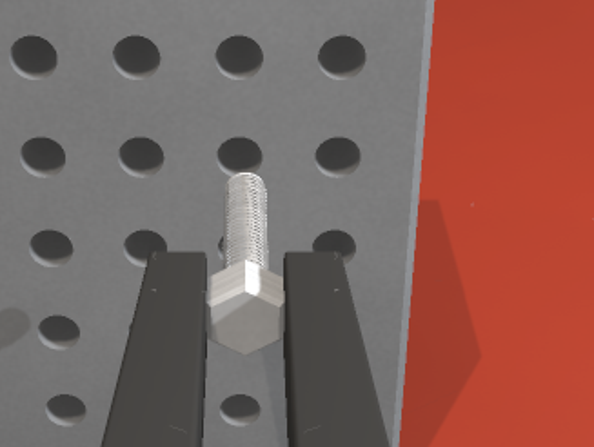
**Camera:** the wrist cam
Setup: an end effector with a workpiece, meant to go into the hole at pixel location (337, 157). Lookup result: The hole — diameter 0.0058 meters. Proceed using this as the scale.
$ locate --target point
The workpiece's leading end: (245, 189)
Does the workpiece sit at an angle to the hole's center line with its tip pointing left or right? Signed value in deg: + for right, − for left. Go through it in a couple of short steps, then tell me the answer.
Tip at (245, 189)
20 mm back along its center line: (245, 283)
If it were straight, that would be at (245, 283)
The difference has a component of 0.0 px right
At about 9.49 px/mm, that's 0.0 / 9.49 = 0.0 mm
Its tail end leans asin(0.0 / 20) = 0° that way
Final answer: 0
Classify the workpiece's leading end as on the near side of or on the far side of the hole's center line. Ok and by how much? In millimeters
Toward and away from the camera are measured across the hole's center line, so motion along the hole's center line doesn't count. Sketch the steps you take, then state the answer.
Tip at (245, 189), hole at (337, 157)
Gap along the axis ≈ 8.7 mm
Pushed straight in, it lands at (245, 155)
Its miss has a component of 9.0 px to the near side
Scale that way ≈ 6.98 px/mm
Offset = 9.0 / 6.98 = 1.3 mm
Final answer: 1.3 mm to the near side
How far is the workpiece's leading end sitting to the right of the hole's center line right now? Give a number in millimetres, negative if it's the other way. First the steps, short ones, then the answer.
Tip at (245, 189), hole at (337, 157)
Gap along the axis ≈ 8.7 mm
Pushed straight in, it lands at (245, 155)
Its miss has a component of 92.2 px left
Scale that way ≈ 7.92 px/mm
Offset = 92.2 / 7.92 = 11.6 mm
Final answer: -11.6
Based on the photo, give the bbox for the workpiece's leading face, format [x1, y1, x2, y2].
[225, 171, 265, 206]
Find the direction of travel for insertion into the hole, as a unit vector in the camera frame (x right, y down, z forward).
[0.00, -0.48, 0.88]
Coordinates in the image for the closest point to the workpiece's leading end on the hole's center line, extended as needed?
(342, 191)
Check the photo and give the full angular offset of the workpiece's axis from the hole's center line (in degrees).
0
